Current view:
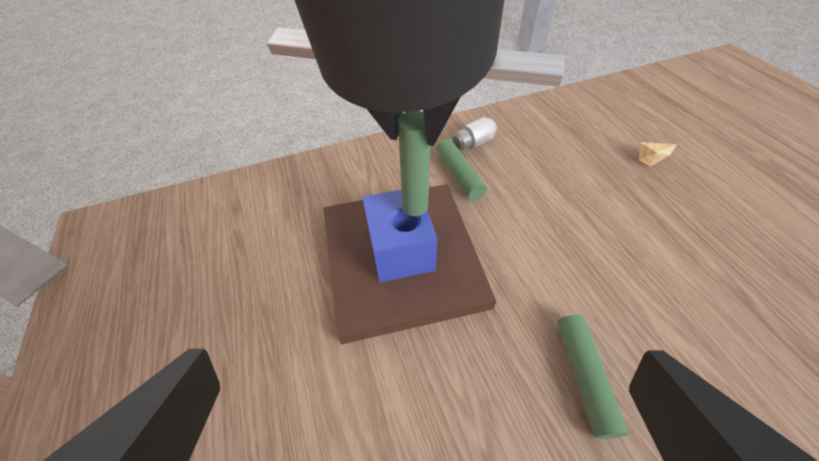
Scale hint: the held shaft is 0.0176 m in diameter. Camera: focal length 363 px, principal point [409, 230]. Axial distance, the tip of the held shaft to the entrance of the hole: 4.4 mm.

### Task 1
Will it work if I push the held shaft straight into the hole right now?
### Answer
No. Shift the held shaft 7 mm to the left and 8 mm toward the viewer. Then slide it straight in.
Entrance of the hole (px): [405, 219]
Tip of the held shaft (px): [415, 206]
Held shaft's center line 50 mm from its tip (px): [414, 147]
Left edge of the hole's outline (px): [392, 220]
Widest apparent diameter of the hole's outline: 26 px
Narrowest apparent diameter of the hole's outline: 20 px
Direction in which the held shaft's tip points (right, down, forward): [0.02, 0.61, 0.79]
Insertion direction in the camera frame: [0.03, 0.61, 0.79]
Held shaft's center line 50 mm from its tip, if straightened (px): [413, 147]
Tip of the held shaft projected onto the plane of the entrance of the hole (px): [415, 210]
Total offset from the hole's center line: 10 mm
